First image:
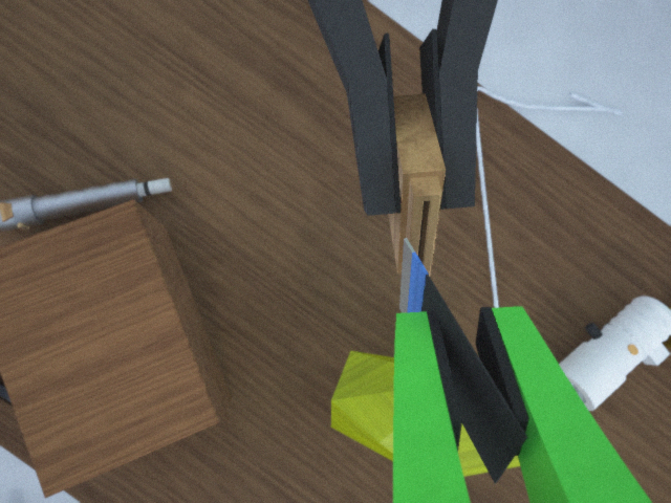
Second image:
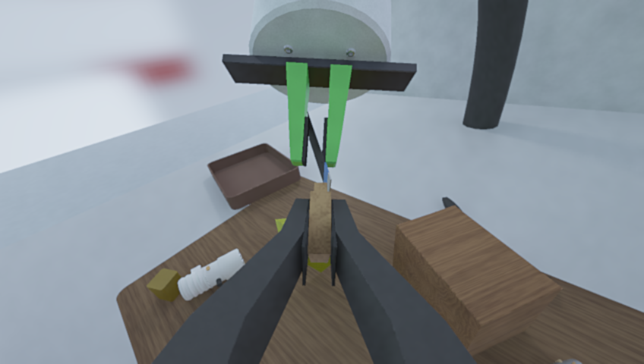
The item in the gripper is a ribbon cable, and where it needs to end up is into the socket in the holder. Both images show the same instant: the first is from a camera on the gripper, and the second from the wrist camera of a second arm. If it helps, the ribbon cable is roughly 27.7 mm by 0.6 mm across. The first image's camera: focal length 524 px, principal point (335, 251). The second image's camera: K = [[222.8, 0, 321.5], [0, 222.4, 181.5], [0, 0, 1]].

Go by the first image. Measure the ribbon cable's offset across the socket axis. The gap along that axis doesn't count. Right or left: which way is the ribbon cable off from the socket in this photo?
It's off to the left.

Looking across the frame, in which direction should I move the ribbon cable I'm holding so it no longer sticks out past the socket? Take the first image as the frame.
To the right.

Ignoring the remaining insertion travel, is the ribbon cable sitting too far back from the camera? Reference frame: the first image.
Yes.

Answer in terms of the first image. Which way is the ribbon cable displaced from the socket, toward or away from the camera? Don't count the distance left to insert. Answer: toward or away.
away

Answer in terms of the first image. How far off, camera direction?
4 mm too far from the camera.

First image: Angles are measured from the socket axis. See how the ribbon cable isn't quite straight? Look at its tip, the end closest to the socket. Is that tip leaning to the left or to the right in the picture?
Left
